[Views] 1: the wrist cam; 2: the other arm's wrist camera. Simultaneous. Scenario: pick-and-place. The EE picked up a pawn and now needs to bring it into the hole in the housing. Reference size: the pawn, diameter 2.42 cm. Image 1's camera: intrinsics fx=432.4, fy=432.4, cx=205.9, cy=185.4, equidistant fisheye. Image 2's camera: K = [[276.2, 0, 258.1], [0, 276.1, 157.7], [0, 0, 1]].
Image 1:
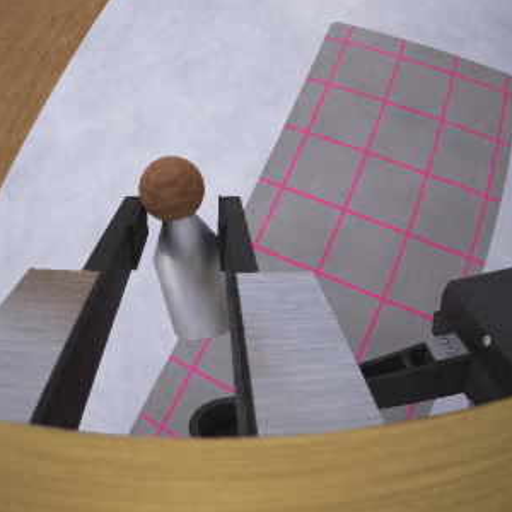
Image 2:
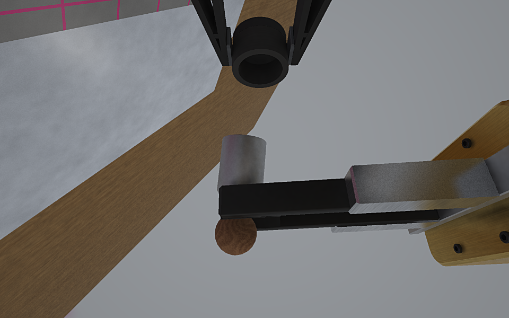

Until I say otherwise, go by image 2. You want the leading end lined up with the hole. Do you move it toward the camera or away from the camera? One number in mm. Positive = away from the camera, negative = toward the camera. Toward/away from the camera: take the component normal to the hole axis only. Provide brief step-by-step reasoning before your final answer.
Image 2: leading end at (244, 140), hole at (260, 70)
Image 1: leading end at (207, 324), hole at (231, 424)
Let g be the gap along the axis, d the offset away from image 2's camera, and s the offset to the right in image 2
s ≈ -9.7 mm
In image 2 it looks 36.5 mm out along the axis: 0.76 g + 0.65 d + 0.02 s = 36.5
In image 1 it looks -7.8 mm across the axis (right is positive): -1.0 d - 0.03 s = -7.8
Solving: g = 41.4 mm, d = 8.1 mm
Answer: -8.1
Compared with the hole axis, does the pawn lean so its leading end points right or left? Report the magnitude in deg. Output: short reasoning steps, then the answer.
Leading end at (244, 140)
50 mm back along its center line: (235, 234)
If it were straight, that would be at (245, 233)
The difference has a component of 10.4 px left
At about 2.01 px/mm, that's 10.4 / 2.01 = 5.2 mm
Its tail end leans asin(5.2 / 50) = 6° that way, so its leading end points right
Answer: right, 6°
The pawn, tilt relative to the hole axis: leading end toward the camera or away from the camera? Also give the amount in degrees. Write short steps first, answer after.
If it were straight, the pawn would be seen about 63° from end-on
It's seen about 75° from end-on
Its tail end leans 75 - 63 = 12° away from the camera, so its leading end points toward the camera
Answer: toward, 12°
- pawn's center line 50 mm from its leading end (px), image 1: (171, 187)
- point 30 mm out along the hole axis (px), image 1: (230, 366)
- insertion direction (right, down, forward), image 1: [0.04, 0.97, 0.25]
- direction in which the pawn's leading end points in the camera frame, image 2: [0.08, -0.98, 0.20]
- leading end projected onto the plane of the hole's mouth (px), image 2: (244, 79)
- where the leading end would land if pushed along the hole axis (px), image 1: (212, 407)
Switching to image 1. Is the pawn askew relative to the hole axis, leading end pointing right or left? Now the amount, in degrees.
right, 11°
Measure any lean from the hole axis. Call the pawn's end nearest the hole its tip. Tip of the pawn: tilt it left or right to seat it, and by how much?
Left by 11°
